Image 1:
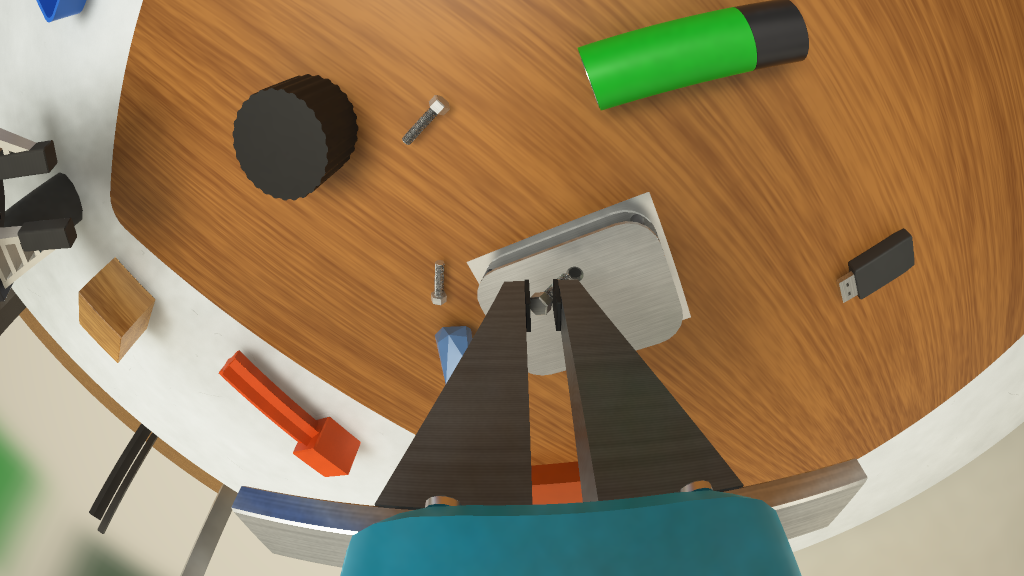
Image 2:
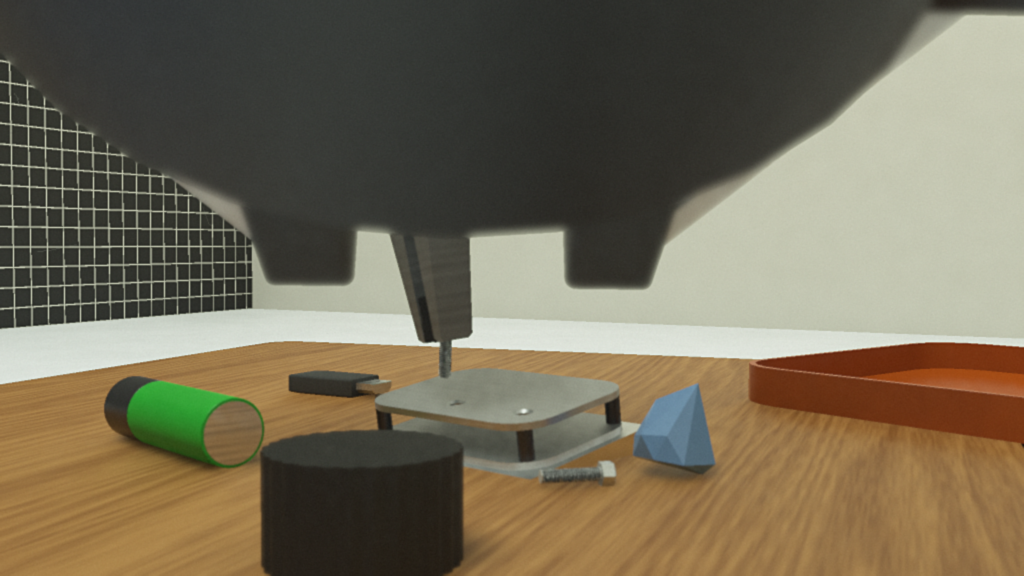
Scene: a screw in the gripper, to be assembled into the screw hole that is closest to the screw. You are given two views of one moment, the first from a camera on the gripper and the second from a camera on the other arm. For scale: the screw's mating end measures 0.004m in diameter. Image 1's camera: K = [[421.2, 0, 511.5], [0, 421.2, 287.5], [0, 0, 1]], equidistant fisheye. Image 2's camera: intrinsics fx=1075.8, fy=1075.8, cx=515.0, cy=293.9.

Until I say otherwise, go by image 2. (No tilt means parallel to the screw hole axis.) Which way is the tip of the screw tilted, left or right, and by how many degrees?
Left, 6 degrees
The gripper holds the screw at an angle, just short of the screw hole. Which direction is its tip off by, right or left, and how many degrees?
Left, 6 degrees
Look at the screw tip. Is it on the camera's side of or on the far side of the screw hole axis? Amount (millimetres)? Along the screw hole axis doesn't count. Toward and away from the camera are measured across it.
camera's side, 3.7 mm
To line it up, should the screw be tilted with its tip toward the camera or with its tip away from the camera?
Tilt it 20° with its tip toward the camera.
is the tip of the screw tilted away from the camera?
yes
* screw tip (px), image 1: [566, 278]
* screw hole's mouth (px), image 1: [574, 274]
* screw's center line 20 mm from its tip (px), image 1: [538, 305]
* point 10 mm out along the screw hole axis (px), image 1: [573, 288]
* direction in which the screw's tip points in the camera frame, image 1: [0.52, -0.44, 0.74]
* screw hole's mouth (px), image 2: [455, 402]
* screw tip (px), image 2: [444, 375]
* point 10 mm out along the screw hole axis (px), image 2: [452, 371]
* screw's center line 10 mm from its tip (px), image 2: [445, 348]
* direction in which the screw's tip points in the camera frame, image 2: [-0.05, 0.88, 0.47]
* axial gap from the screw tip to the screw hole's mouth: 9.9 mm
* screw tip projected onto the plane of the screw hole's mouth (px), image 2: [447, 406]
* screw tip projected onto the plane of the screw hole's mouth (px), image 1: [567, 265]
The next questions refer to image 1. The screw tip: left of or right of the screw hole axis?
left
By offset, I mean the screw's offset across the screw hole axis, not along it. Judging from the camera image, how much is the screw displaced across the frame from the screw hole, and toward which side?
2.9 mm toward the left
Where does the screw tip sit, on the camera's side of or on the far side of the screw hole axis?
camera's side
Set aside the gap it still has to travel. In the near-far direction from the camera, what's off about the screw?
It's too near the camera.
